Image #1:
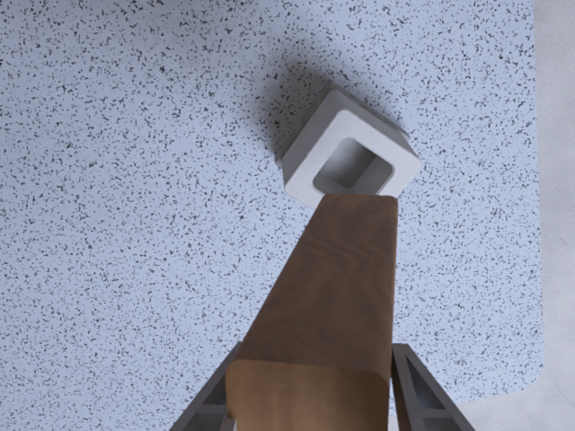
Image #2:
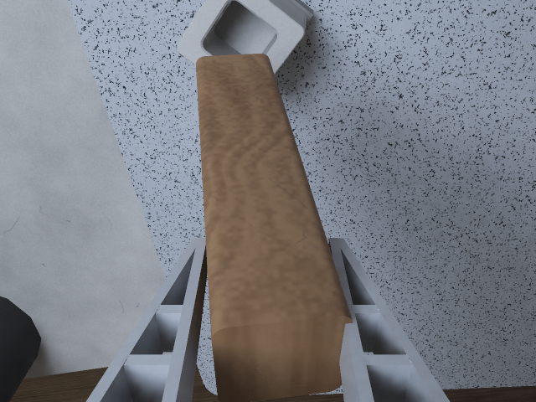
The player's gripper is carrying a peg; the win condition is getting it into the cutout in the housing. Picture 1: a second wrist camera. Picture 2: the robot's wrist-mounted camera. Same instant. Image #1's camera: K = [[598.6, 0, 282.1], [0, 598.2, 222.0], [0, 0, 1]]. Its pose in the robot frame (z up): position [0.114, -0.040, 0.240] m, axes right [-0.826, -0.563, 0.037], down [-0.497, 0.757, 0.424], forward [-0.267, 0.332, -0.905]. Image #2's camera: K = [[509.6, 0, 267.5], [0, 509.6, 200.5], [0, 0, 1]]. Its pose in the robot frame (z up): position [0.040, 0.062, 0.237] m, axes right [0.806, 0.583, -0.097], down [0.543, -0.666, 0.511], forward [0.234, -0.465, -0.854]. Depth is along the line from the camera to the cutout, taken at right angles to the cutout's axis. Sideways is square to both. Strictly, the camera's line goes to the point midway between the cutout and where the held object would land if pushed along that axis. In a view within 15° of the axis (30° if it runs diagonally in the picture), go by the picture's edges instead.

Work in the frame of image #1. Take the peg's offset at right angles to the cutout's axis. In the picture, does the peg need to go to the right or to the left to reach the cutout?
It needs to go to the right.
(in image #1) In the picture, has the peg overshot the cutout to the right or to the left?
It has overshot to the left.
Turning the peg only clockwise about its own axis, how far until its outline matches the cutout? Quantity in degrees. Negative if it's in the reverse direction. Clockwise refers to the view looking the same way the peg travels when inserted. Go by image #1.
36
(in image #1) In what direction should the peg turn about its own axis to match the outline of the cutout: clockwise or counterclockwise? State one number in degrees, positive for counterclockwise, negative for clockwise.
-36
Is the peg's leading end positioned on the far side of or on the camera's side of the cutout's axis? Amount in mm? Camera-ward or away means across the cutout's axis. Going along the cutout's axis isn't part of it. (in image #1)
4.2 mm to the camera's side
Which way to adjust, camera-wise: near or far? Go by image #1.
Far.
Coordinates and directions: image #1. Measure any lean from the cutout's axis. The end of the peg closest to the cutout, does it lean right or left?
It leans right.
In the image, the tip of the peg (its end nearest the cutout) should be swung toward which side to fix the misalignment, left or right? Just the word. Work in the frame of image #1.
left
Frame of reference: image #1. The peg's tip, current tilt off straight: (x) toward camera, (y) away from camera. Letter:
y
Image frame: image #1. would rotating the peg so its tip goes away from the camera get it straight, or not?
no
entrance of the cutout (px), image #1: [352, 176]
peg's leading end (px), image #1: [358, 231]
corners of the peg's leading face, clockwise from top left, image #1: [320, 193], [399, 195], [395, 269], [320, 265]
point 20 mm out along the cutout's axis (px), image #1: [361, 198]
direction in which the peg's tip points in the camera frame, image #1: [0.19, -0.28, 0.94]
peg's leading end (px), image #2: [234, 88]
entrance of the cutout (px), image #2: [239, 40]
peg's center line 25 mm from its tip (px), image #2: [241, 132]
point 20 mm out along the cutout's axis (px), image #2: [231, 54]
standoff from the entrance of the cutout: 49.5 mm
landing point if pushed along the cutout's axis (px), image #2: [253, 47]
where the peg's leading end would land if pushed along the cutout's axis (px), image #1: [337, 171]
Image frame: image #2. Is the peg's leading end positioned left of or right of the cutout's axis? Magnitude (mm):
6.0 mm right
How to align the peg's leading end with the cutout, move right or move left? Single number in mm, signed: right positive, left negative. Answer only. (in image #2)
-6.0
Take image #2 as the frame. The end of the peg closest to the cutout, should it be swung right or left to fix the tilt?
It should be swung right.
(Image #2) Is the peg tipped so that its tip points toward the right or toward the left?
Its tip points toward the left.
